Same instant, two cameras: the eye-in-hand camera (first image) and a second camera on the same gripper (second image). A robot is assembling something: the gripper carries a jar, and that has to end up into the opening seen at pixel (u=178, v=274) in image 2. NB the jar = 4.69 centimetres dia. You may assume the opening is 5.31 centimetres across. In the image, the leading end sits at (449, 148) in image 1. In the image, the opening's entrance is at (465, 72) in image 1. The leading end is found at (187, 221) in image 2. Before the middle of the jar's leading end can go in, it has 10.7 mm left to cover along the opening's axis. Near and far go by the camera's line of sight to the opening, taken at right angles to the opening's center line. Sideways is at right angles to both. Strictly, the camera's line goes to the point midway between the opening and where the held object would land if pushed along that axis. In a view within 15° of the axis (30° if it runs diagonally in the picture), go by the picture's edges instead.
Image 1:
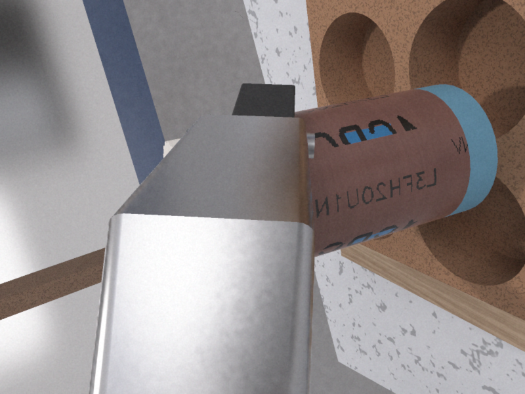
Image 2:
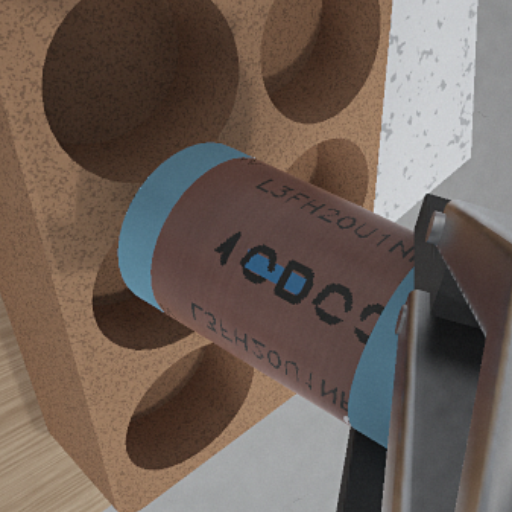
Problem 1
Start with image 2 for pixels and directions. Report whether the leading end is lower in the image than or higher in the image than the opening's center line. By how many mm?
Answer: higher, 13.6 mm

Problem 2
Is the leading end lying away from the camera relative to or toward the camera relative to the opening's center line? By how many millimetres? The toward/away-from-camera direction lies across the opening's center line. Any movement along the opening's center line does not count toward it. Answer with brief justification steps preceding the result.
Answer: Image 2: leading end at (187, 221), opening at (178, 274)
Image 1: leading end at (449, 148), opening at (465, 72)
Let g be the gap along the axis, d the offset away from image 2's camera, and s the offset downward in image 2
s ≈ -13.6 mm
In image 2 it looks -7.5 mm out along the axis: 0.73 g + 0.69 d + 0.03 s = -7.5
In image 1 it looks 25.2 mm across the axis (down is positive): -0.93 d - 0.38 s = 25.2
Solving: g = 10.6 mm, d = -21.5 mm
Answer: toward, 21.5 mm

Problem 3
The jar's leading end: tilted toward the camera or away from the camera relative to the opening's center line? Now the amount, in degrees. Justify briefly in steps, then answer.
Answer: If it were straight, the jar would be seen about 44° from end-on
It's seen about 51° from end-on
Its tail end leans 51 - 44 = 7° away from the camera, so its leading end points toward the camera
Answer: toward, 7 degrees

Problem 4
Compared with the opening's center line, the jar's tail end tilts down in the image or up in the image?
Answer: up
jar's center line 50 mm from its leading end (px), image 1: (330, 177)
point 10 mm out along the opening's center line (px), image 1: (446, 77)
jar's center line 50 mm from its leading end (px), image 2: (334, 299)
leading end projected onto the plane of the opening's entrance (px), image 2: (164, 205)
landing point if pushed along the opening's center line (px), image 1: (468, 140)

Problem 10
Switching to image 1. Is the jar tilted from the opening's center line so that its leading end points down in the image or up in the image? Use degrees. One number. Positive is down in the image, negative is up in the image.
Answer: 5
